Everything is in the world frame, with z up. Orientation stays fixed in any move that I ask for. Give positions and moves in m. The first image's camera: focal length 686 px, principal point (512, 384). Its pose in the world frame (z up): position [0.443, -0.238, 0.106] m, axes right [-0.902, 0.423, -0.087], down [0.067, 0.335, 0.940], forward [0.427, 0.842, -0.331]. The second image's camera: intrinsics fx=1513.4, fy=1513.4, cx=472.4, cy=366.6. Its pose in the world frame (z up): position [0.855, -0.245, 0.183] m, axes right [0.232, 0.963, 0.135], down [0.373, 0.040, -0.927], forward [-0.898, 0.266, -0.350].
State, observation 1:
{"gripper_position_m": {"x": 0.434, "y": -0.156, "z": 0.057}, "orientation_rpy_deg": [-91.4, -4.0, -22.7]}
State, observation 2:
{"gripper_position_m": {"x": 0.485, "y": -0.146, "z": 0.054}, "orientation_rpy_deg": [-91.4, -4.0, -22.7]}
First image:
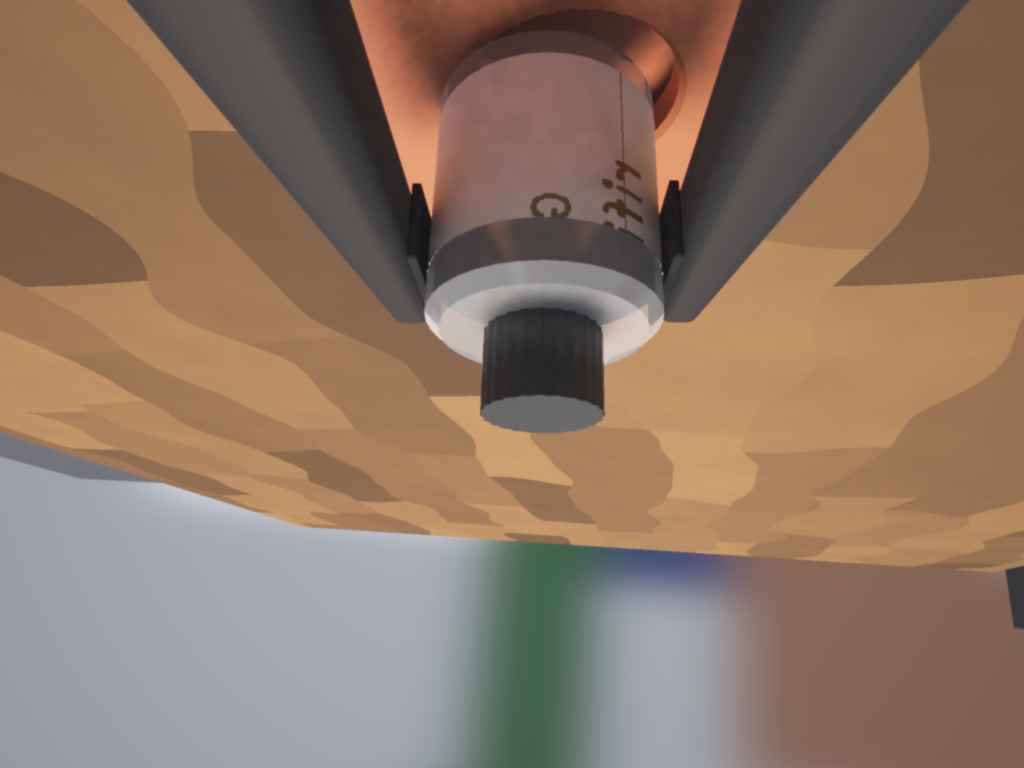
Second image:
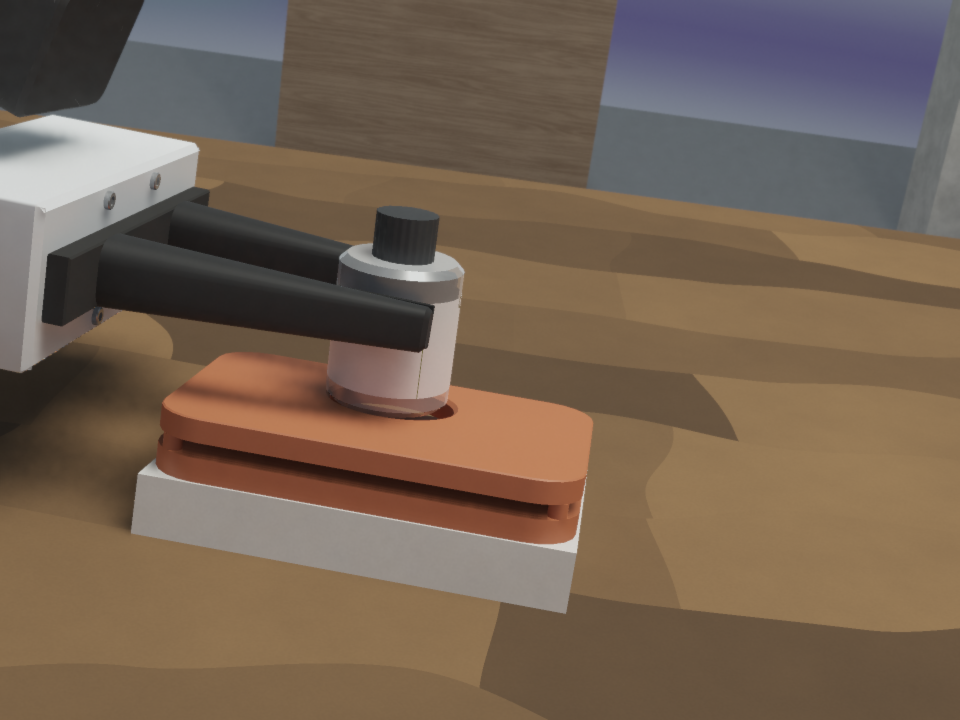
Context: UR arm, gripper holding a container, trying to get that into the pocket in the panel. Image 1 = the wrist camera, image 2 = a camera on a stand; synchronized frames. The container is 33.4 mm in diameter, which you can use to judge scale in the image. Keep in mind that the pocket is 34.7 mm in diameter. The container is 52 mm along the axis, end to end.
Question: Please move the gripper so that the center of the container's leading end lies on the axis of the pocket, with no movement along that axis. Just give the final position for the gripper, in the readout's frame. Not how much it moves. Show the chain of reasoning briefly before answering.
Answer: Now at {"x": 0.485, "y": -0.146, "z": 0.054}
Move by {"x": -0.003, "y": 0.003, "z": -0.001}
x: 0.485 - 0.003 = 0.482
y: -0.146 + 0.003 = -0.143
z: 0.054 - 0.001 = 0.053
Answer: {"x": 0.482, "y": -0.143, "z": 0.053}

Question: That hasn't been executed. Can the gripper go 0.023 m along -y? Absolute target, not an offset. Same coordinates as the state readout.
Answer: {"x": 0.485, "y": -0.169, "z": 0.054}

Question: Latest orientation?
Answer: [-91.4, -4.0, -22.7]

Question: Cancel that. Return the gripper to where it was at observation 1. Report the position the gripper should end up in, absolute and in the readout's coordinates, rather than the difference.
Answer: {"x": 0.434, "y": -0.156, "z": 0.057}
